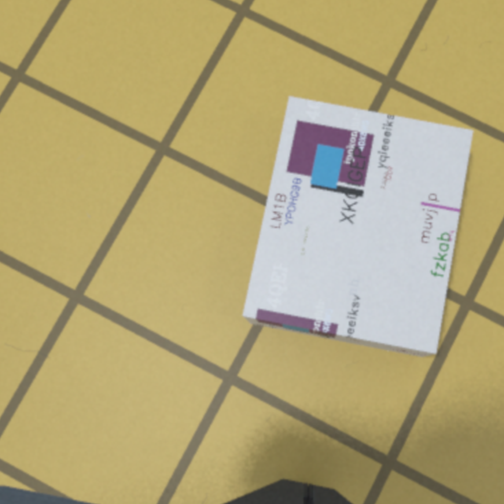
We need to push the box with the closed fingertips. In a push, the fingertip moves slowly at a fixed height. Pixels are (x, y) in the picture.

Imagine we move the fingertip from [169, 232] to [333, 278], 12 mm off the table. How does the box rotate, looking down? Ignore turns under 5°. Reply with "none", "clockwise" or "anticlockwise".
anticlockwise
